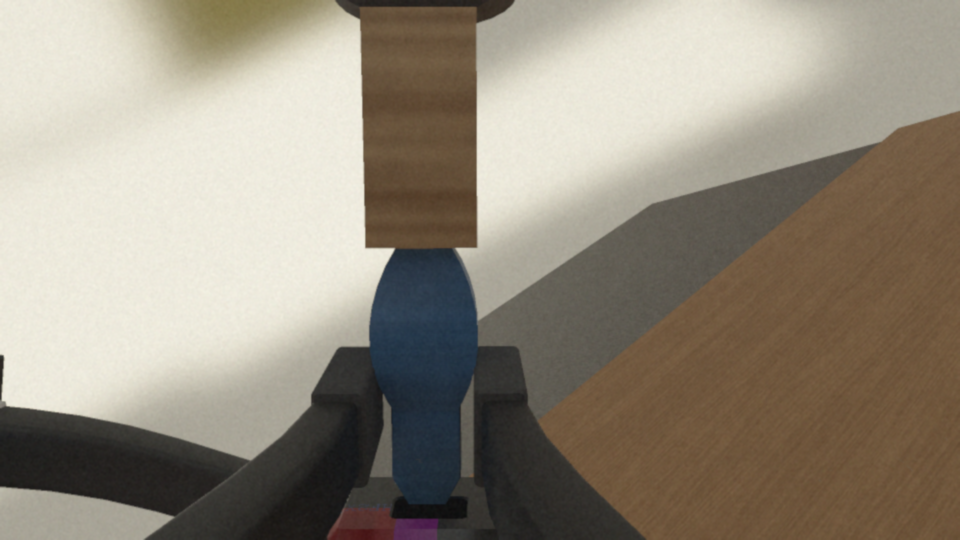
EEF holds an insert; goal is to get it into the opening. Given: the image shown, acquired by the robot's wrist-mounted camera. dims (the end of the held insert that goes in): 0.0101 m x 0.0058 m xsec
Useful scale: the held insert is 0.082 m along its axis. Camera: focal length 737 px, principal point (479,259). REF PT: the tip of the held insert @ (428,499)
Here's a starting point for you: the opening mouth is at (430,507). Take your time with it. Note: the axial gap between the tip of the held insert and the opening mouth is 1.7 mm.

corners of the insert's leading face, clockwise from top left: (410,494), (446,494), (446,503), (408,504)
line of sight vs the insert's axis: 65 degrees
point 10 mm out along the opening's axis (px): (429,444)
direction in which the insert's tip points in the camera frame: [0.00, 0.99, 0.12]
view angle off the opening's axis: 64 degrees
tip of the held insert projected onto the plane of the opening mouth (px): (428,509)
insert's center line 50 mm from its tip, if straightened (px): (424,165)

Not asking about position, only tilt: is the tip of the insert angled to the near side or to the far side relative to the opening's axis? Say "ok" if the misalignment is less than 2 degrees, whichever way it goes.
ok

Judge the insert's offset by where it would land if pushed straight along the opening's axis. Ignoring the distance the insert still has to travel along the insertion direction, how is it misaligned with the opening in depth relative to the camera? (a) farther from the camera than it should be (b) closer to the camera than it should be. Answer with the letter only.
b

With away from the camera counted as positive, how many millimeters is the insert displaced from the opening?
-0.9 mm

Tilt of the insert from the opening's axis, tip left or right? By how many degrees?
0 degrees

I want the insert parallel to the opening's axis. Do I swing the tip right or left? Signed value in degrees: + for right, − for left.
0
